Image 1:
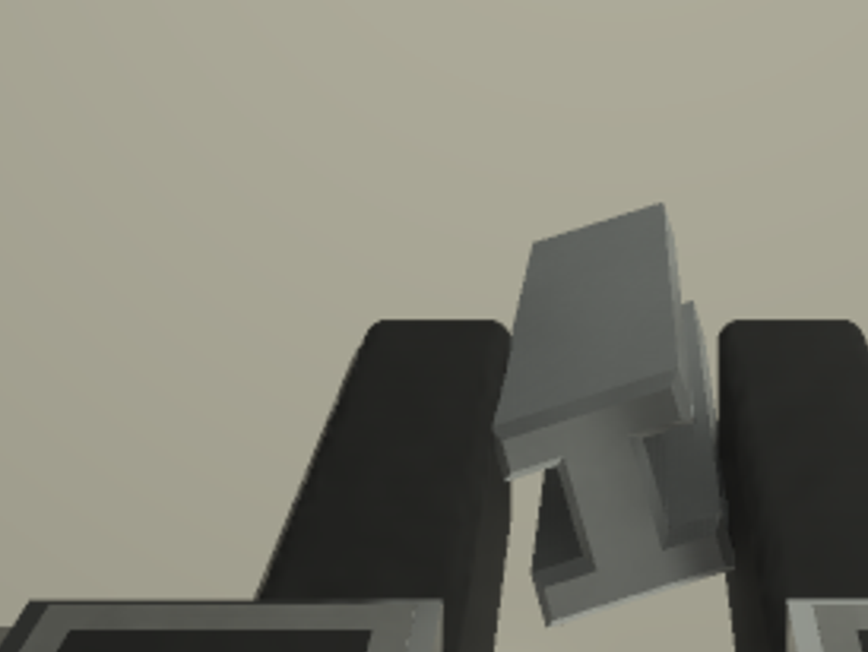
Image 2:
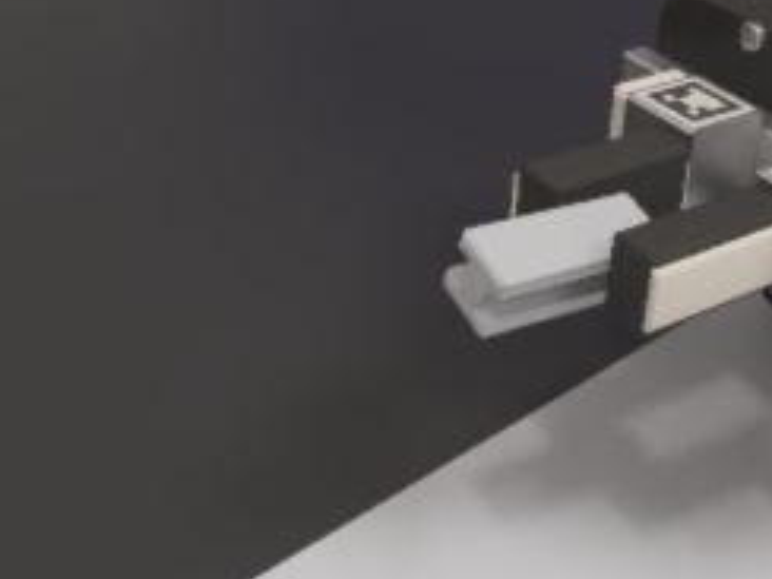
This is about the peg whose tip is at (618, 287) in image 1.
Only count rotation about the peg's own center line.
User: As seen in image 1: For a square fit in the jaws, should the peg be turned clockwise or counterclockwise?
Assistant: Clockwise
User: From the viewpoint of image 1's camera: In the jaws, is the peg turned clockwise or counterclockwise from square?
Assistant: Counterclockwise
